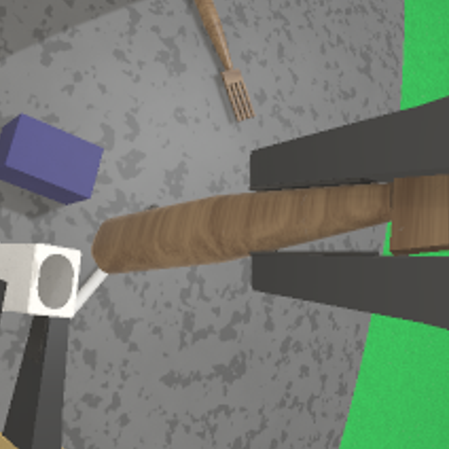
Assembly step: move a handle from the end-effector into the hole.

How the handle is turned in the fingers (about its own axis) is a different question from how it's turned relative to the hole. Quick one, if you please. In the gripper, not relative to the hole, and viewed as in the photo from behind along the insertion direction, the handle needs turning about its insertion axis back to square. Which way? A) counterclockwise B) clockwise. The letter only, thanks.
A
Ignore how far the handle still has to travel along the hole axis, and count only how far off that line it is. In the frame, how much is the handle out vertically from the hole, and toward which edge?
9 mm, toward the top edge
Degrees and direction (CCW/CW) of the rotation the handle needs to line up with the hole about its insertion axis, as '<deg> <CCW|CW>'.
17.2 CCW
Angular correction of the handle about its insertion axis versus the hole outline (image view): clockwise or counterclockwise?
counterclockwise
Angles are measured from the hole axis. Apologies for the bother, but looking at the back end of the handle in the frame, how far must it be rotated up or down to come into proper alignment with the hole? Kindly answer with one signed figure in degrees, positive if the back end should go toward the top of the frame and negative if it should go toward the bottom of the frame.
-5.7°
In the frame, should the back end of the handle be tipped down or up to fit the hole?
down
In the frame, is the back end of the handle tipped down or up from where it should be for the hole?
up
